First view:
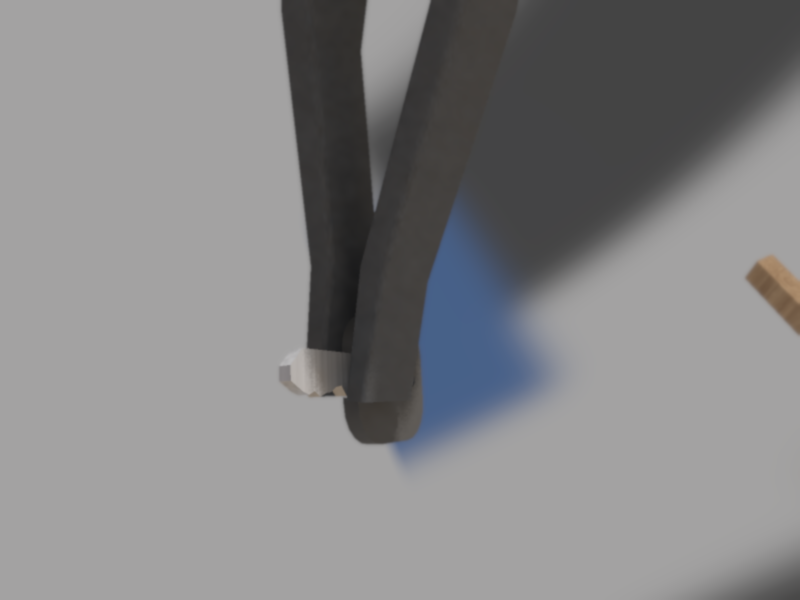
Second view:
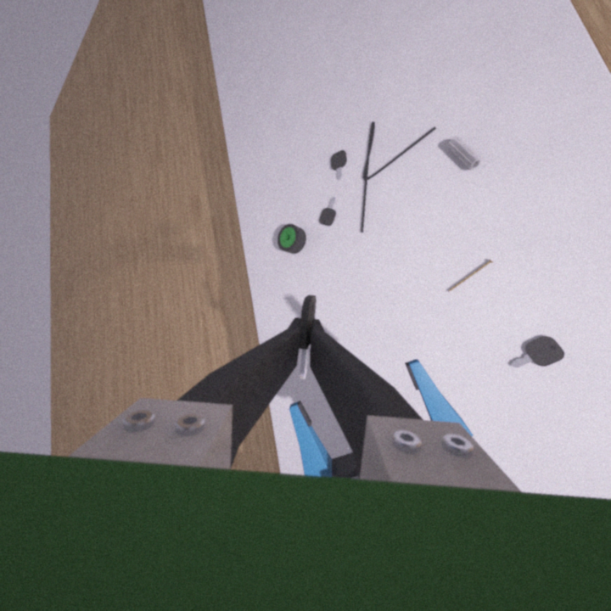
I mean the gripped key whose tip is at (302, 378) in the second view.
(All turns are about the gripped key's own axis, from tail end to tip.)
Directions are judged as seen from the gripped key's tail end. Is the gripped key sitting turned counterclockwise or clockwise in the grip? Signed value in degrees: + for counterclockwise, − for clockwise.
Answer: -9.0
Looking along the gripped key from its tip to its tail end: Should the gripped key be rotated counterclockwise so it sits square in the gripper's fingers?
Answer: No
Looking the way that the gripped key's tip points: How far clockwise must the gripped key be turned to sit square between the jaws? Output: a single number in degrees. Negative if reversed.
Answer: -9.0
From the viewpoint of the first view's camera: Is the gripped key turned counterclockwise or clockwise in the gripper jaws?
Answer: Counterclockwise
